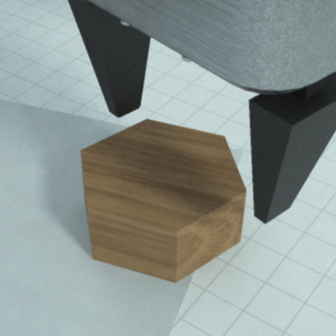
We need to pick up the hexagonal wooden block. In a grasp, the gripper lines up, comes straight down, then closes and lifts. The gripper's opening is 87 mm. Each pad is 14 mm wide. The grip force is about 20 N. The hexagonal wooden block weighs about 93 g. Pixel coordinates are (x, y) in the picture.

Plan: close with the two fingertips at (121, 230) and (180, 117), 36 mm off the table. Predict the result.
The fingers miss it, and close on air.
